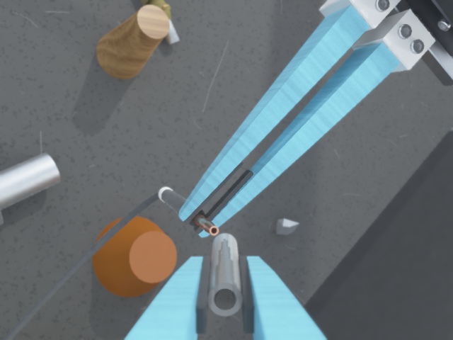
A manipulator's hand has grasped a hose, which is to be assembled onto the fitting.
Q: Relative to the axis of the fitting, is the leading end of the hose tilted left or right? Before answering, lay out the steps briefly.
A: Leading end at (224, 244)
30 mm back along its center line: (224, 279)
If it were straight, that would be at (259, 272)
The difference has a component of 32.8 px left
At about 4.1 px/mm, that's 32.8 / 4.1 = 8.0 mm
Its rear end leans asin(8.0 / 30) = 15° that way, so its leading end points right
=> right
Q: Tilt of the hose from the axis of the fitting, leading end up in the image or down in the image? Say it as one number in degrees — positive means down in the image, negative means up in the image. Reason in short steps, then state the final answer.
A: Leading end at (224, 244)
30 mm back along its center line: (224, 279)
If it were straight, that would be at (259, 272)
The difference has a component of 5.7 px down in the image
At about 4.23 px/mm, that's 5.7 / 4.23 = 1.3 mm
Its rear end leans asin(1.3 / 30) = 2° that way, so its leading end points up in the image
=> -2
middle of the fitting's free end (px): (214, 230)
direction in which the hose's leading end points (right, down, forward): [-0.02, -0.10, 0.99]
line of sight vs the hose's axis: 15°
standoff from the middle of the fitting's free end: 22.8 mm
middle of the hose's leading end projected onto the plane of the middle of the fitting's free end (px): (207, 230)
